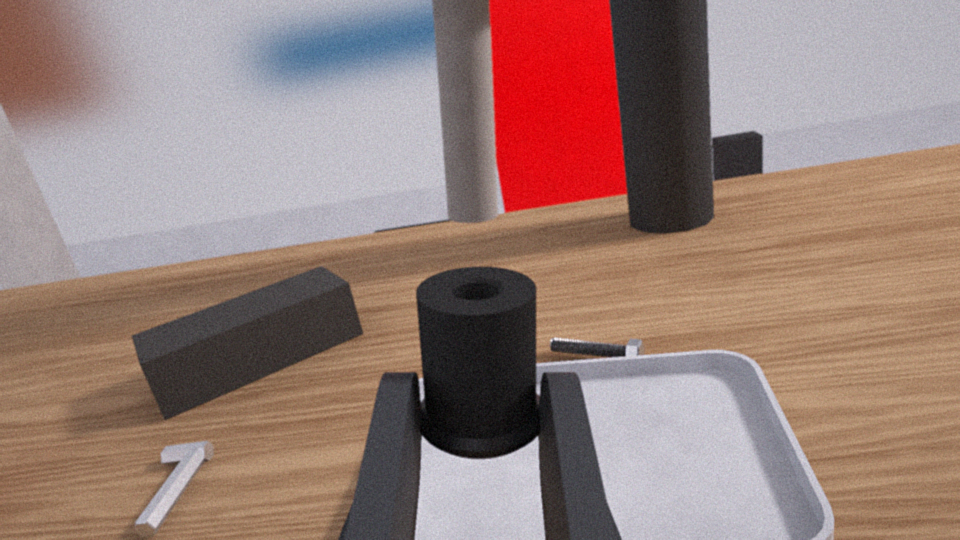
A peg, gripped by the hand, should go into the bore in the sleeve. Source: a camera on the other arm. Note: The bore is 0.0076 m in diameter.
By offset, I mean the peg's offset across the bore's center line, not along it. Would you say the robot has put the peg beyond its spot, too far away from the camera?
No

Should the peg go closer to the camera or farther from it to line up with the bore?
Farther
